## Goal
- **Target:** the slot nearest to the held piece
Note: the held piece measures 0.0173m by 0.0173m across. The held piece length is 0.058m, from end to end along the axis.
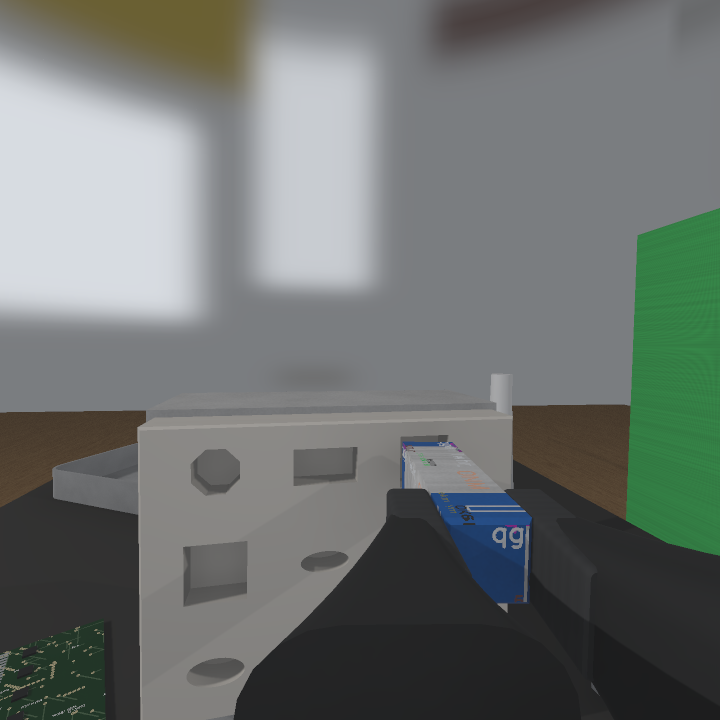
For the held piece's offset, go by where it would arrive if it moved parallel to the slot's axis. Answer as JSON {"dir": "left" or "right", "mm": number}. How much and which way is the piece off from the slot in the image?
{"dir": "left", "mm": 1}
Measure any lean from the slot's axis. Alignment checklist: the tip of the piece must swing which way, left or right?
left
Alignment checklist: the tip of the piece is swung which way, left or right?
right
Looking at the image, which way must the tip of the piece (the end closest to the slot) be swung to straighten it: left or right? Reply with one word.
left
